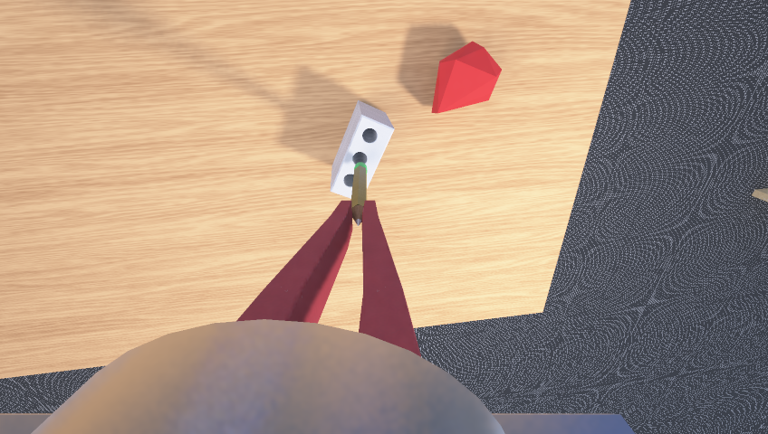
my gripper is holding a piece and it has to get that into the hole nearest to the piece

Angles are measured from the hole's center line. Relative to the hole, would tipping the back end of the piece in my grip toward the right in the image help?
Yes
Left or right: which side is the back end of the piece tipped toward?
Left
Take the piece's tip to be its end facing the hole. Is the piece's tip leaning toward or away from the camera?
It's leaning away from the camera.
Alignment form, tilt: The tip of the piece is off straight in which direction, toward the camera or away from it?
The tip is off straight by 5.8° away from the camera.
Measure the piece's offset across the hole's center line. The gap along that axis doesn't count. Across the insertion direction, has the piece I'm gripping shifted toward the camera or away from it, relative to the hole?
It has shifted away from the camera.
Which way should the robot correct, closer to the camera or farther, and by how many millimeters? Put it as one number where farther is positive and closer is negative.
-3.7 mm
